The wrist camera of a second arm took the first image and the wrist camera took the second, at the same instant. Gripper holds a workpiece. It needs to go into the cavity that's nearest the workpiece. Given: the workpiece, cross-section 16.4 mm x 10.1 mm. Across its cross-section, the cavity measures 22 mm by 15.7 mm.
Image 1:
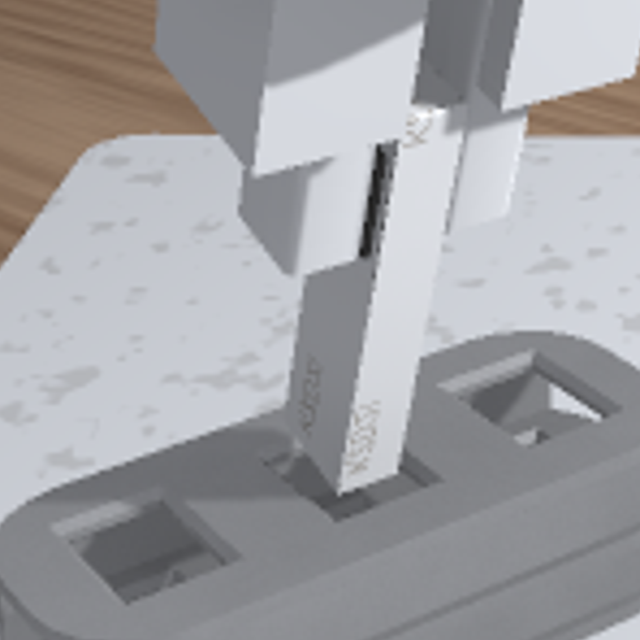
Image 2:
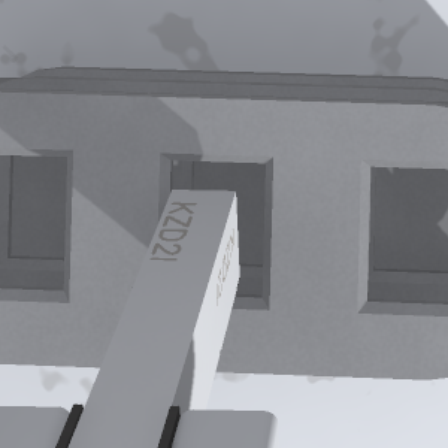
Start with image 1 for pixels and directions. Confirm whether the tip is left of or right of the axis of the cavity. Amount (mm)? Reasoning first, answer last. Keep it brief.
Tip at x=339, y=448, cavity at x=346, y=465
Gap along the axis ≈ 2.8 mm
Pushed straight in, it lands at x=340, y=465
Its miss has a component of 5.7 px left
Scale that way ≈ 6.78 px/mm
Offset = 5.7 / 6.78 = 0.8 mm
Answer: 0.8 mm left
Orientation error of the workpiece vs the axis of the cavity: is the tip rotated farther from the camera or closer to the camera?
farther
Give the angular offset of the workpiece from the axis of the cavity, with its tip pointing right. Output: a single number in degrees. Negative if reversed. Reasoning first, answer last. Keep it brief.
Tip at x=339, y=448
50 mm back along its center line: x=384, y=188
If it were straight, that would be at x=313, y=135
The difference has a component of 65.2 px right
At about 7.31 px/mm, that's 65.2 / 7.31 = 8.9 mm
Its rear end leans asin(8.9 / 50) = 10° that way, so its tip points left
Answer: -10
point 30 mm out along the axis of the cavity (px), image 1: x=331, y=283
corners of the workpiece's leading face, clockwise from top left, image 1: x=287, y=423, x=340, y=405, x=392, y=474, x=338, y=493
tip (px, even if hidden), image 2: x=207, y=232
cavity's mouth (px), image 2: x=214, y=231
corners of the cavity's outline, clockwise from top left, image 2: x=168, y=162, x=264, y=165, x=260, y=300, x=165, y=297
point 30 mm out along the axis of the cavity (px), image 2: x=163, y=300
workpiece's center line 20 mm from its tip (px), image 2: x=178, y=319
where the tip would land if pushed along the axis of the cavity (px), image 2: x=211, y=227
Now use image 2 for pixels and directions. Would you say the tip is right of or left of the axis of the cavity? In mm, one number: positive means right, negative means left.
-0.6
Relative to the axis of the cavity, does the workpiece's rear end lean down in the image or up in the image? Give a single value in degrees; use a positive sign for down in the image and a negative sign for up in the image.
19
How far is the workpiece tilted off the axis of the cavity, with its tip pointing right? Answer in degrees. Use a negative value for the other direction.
-1
